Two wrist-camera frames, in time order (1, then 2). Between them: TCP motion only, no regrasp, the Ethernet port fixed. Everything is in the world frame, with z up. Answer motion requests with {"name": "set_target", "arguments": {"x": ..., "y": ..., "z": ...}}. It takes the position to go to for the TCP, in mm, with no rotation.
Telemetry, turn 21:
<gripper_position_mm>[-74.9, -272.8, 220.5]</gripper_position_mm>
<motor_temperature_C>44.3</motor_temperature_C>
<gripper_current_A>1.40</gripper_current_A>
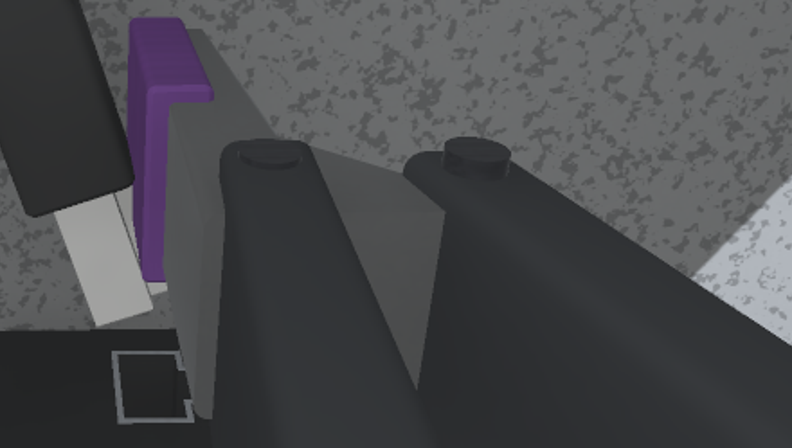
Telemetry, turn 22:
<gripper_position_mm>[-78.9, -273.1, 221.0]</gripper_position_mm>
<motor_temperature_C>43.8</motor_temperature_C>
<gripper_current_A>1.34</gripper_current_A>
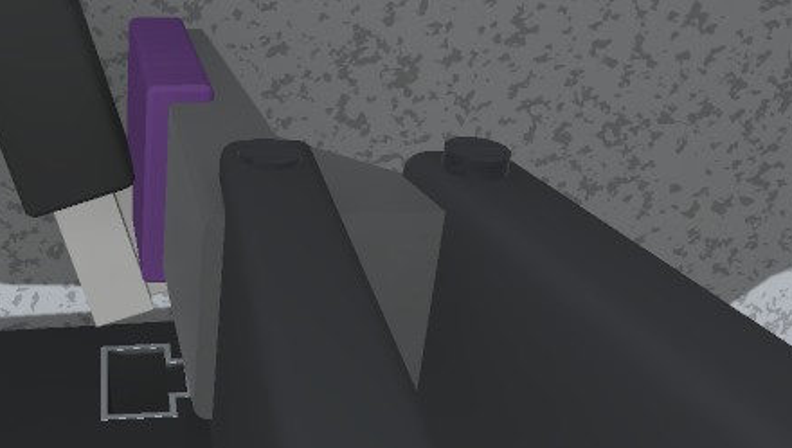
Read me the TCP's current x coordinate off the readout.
-78.9
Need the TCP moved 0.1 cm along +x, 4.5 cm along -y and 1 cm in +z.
{"name": "set_target", "arguments": {"x": -77.9, "y": -318.1, "z": 231.0}}
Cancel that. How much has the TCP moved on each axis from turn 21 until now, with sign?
[-4.0, -0.3, 0.5]
